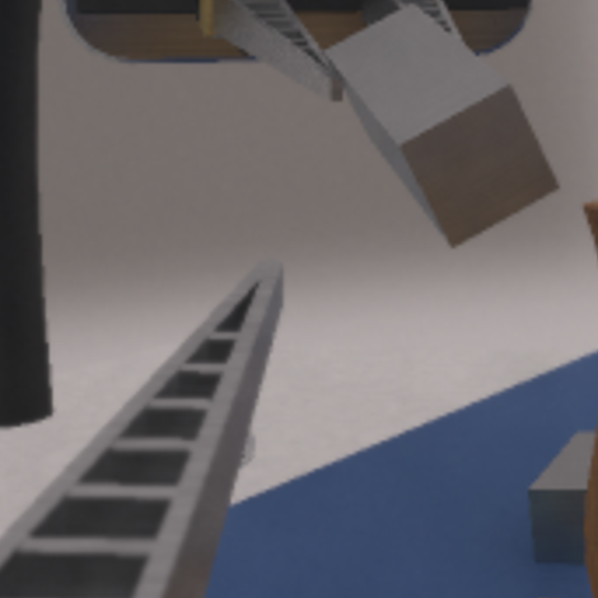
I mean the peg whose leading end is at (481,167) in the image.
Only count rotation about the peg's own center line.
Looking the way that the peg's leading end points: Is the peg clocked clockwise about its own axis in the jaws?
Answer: yes
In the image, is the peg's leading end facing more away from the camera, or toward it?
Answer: toward
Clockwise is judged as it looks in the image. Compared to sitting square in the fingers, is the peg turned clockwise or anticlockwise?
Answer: anticlockwise
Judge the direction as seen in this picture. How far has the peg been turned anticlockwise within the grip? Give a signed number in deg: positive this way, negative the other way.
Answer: 28.5
